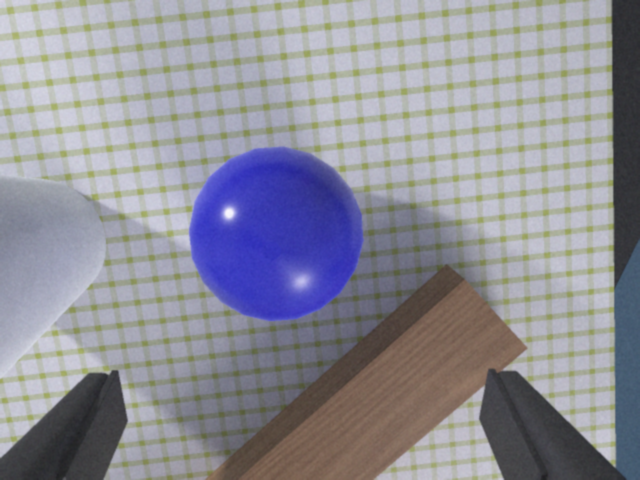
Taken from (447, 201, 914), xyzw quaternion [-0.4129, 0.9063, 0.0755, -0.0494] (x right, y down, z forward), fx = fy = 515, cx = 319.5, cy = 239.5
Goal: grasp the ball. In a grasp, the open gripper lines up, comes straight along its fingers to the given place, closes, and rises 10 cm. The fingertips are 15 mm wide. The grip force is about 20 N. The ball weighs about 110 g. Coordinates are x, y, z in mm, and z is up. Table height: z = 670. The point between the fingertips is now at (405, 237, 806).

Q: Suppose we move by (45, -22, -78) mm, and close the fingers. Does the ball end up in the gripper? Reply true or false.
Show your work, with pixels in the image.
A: Open fingertips: (156, 165) and (383, 166)
Their height above the table: 58 mm
Way in: clear.
The fingers overlap it by 9 mm from their tips.
They meet a corner or a slope.
That's too steep for friction to hold.
Answer: false

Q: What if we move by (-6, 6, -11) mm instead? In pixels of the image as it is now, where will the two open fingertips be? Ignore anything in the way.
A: (140, 404) and (463, 402)

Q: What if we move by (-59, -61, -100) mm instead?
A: (410, 290) and (600, 290)
